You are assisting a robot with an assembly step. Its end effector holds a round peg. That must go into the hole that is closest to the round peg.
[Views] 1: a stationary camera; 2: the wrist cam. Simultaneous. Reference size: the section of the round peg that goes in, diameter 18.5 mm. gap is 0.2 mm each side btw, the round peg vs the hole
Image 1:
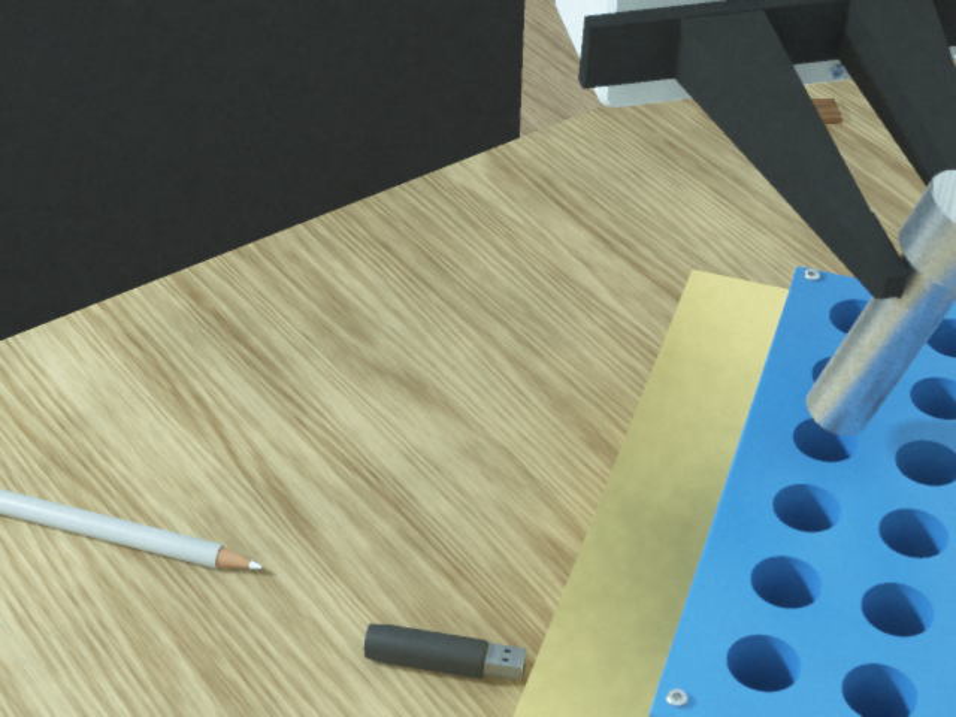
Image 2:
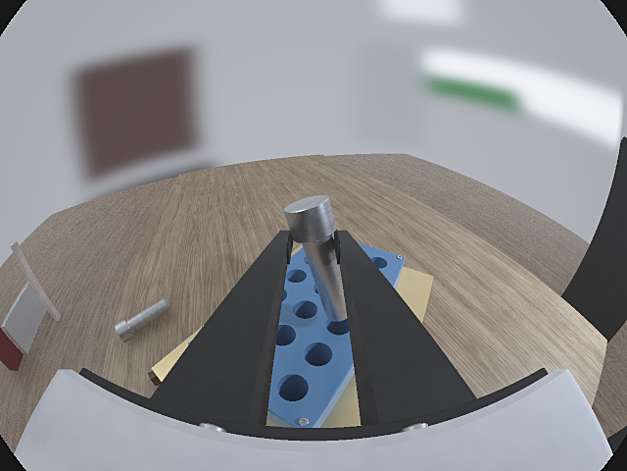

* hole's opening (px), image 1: (825, 439)
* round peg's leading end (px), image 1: (833, 415)
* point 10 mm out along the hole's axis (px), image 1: (830, 413)
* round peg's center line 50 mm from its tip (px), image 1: (918, 291)
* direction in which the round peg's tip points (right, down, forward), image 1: [-0.32, 0.67, 0.67]
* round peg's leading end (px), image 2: (339, 313)
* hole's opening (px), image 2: (338, 324)
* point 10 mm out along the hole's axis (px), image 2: (339, 316)
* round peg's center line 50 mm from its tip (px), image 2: (321, 253)
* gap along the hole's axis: 10.6 mm
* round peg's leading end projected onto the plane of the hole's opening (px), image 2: (338, 323)
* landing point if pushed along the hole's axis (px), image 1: (828, 443)
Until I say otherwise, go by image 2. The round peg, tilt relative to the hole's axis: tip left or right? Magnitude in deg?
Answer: right, 17°
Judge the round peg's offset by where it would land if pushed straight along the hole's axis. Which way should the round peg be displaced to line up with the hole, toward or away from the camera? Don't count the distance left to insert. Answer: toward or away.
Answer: toward
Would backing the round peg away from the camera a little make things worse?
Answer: Yes
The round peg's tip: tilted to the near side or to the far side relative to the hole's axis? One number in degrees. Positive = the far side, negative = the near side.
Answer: -6
